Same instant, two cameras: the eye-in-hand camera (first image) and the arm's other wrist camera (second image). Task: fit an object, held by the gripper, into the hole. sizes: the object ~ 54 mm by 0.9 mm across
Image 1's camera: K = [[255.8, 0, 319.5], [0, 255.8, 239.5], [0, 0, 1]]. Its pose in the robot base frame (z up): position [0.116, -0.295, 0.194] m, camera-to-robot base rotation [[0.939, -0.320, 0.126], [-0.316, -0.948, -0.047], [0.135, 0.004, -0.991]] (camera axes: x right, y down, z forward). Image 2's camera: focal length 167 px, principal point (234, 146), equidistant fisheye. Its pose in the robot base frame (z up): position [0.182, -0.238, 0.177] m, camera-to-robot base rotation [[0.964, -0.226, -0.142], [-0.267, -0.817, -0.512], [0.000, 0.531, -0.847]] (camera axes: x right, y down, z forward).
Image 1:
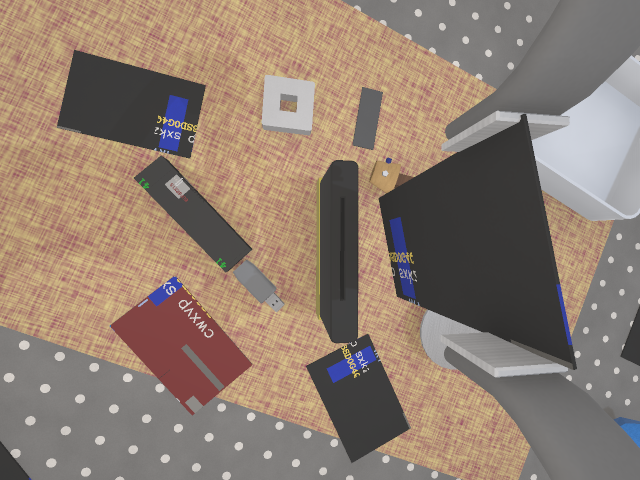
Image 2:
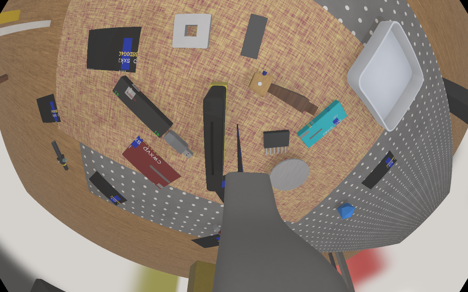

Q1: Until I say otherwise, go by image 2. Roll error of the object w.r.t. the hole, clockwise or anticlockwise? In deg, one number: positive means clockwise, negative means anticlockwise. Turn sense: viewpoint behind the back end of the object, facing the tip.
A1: -10

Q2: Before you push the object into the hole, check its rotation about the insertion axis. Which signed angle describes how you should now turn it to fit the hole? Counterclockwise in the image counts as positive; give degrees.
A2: -10°

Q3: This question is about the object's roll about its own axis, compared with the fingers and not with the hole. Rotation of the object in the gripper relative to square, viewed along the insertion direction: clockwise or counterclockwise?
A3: Counterclockwise

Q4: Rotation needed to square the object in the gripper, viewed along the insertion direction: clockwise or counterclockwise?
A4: Clockwise
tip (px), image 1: (388, 247)
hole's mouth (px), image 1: (342, 248)
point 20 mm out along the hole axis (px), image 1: (352, 250)
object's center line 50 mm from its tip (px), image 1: (444, 244)
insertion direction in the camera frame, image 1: [-0.13, 0.00, 0.99]
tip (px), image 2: (240, 153)
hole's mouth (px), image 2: (212, 151)
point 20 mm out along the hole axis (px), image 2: (209, 166)
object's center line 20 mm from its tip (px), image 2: (241, 168)
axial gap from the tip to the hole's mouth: 2.7 mm
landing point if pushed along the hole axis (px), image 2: (240, 152)
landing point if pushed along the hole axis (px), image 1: (386, 246)

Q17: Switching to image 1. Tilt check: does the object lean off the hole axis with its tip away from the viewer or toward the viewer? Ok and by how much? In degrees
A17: away, 1°

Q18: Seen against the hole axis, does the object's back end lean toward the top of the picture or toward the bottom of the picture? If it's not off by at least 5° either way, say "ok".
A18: ok

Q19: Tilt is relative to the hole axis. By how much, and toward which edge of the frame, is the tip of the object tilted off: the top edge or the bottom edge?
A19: 3° toward the bottom edge
